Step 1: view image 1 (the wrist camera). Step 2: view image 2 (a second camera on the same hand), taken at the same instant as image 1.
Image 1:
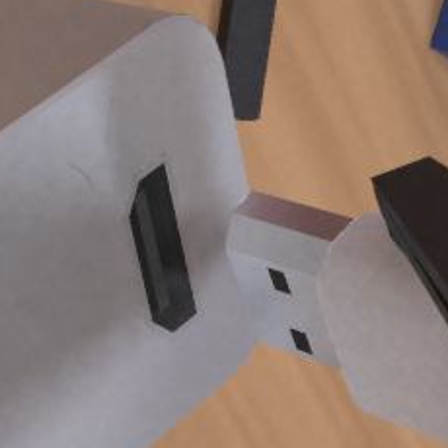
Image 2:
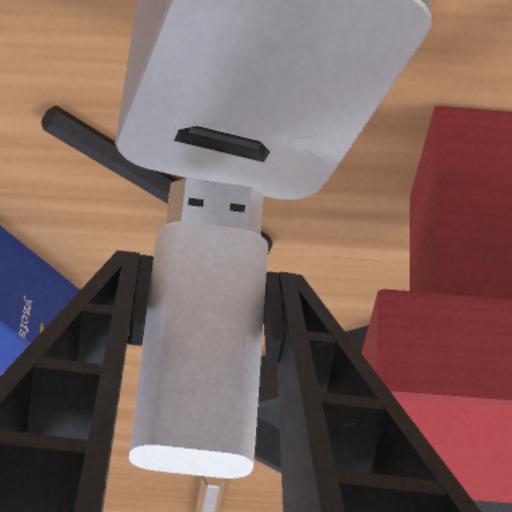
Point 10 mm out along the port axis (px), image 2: [218, 196]
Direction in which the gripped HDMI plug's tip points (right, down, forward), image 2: [0.05, -0.84, 0.54]
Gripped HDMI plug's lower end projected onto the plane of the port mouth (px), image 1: [169, 248]
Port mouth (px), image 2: [224, 142]

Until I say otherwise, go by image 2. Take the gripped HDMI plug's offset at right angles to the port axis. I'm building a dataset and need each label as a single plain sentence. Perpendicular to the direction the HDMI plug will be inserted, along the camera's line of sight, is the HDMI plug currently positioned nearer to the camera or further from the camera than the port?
It is positioned further from the camera.

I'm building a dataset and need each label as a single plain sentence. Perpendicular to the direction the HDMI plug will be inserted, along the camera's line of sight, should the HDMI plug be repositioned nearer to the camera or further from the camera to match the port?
It should be repositioned nearer to the camera.
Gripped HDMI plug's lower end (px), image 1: [257, 276]

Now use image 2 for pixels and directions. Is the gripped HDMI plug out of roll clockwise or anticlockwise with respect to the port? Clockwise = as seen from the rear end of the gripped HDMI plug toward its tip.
Anticlockwise

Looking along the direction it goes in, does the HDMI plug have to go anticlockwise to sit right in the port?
No
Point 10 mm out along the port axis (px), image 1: [271, 290]
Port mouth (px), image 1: [160, 254]

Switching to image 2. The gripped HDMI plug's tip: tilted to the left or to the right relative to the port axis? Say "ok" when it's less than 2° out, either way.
ok
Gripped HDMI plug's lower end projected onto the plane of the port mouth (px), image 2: [221, 146]

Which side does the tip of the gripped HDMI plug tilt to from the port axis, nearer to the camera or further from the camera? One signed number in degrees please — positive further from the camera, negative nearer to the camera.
1

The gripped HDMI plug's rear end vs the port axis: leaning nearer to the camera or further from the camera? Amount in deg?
1° nearer
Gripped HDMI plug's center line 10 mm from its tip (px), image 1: [379, 315]
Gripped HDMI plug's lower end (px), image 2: [217, 189]
